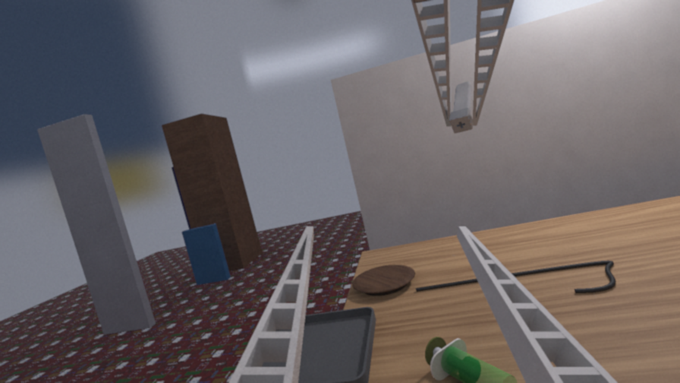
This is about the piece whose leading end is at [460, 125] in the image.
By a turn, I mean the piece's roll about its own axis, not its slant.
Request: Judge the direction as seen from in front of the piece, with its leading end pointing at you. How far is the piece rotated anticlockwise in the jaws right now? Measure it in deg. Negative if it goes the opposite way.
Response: 16
